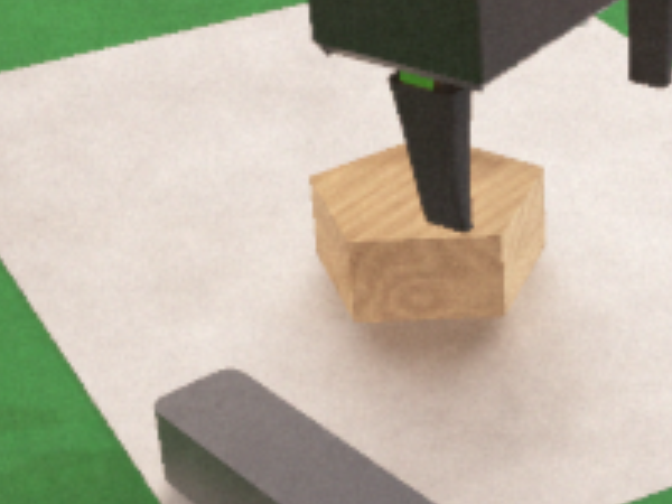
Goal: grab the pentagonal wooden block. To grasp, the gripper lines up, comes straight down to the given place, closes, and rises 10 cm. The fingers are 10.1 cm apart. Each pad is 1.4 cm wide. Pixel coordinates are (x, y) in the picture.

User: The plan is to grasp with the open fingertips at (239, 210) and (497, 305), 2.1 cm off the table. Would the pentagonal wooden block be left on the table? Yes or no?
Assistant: Yes
